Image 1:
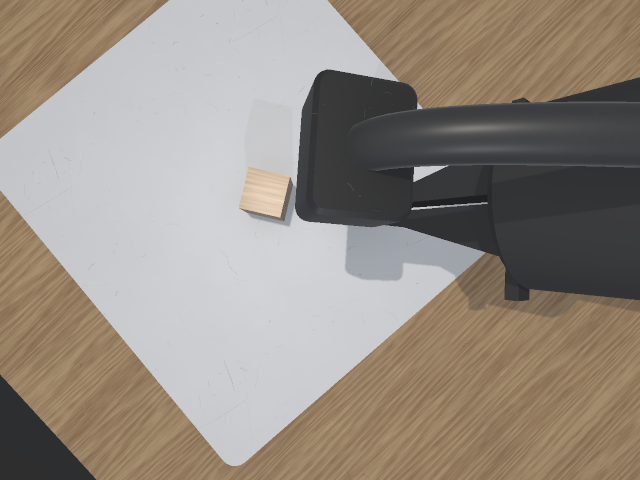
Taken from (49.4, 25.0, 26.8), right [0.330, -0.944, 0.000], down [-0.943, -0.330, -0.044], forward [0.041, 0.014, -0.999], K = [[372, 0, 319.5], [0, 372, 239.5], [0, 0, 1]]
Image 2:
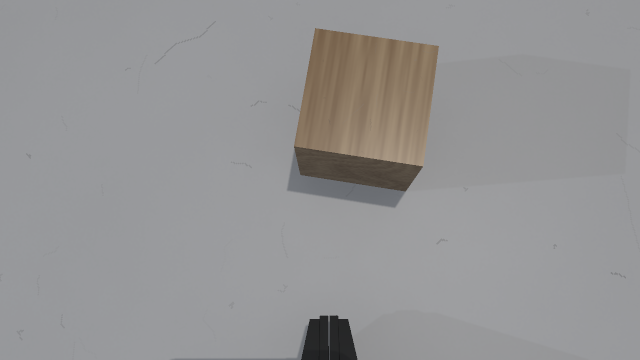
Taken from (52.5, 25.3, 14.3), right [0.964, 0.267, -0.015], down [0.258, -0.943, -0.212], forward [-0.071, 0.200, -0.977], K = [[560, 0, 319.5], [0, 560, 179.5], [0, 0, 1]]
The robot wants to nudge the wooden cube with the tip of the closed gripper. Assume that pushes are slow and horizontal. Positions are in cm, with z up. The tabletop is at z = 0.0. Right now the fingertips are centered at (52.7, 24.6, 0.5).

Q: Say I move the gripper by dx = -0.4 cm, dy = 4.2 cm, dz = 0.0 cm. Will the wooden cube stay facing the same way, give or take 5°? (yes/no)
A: yes
